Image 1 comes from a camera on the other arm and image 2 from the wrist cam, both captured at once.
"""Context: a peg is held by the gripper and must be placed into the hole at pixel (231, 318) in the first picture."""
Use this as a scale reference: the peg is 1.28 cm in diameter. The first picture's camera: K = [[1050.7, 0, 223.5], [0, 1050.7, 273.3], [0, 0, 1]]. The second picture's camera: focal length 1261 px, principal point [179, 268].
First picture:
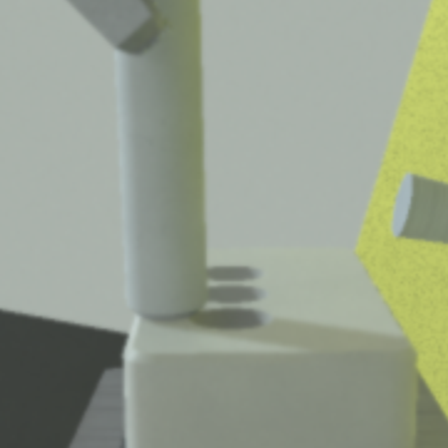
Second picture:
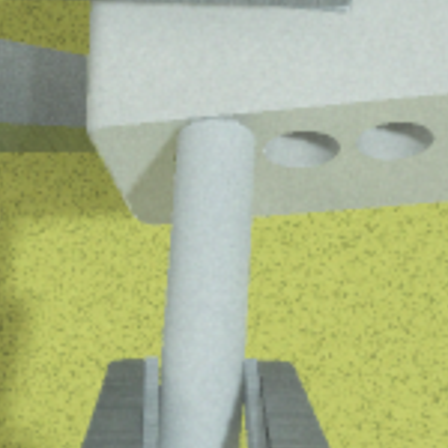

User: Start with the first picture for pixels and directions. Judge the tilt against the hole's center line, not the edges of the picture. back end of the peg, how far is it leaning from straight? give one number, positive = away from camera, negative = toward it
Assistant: -4°
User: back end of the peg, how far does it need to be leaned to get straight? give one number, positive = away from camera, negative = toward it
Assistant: +4°
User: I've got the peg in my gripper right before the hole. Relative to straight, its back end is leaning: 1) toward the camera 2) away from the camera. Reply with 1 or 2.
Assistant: 1
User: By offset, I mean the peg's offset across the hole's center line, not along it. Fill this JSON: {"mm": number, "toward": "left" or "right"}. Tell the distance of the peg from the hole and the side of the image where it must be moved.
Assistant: {"mm": 10, "toward": "right"}
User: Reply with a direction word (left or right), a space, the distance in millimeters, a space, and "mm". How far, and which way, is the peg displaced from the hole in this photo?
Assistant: left 10 mm
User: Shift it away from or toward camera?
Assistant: Toward
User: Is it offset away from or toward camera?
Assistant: Away
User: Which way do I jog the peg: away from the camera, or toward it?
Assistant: toward
